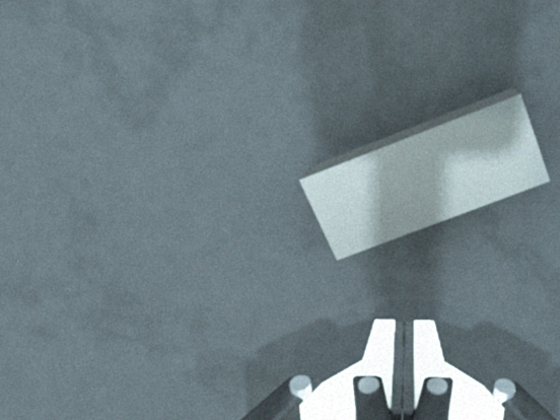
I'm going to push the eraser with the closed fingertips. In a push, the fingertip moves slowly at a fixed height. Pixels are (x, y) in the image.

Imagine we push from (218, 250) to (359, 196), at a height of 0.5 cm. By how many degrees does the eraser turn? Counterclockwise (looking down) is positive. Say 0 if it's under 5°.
0
